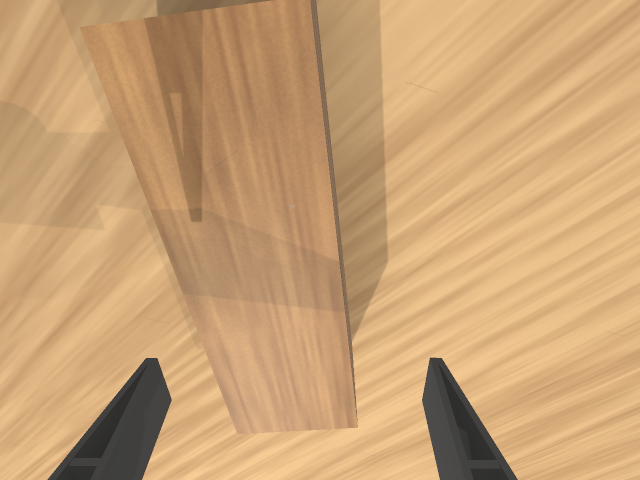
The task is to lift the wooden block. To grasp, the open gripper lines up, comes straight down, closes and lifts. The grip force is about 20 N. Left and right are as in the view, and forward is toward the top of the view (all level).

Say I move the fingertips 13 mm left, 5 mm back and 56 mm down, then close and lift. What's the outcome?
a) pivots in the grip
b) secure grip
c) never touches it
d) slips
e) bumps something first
b

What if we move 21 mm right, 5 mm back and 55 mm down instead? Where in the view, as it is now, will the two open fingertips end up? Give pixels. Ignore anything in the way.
[268, 274] and [448, 273]

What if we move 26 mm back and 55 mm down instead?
[222, 313] and [389, 313]

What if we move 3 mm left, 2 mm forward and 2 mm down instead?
[154, 370] and [412, 370]

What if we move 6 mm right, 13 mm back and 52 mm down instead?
[232, 294] and [409, 293]

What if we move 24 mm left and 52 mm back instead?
[126, 478] and [332, 479]

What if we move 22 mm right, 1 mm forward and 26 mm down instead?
[260, 312] and [479, 311]
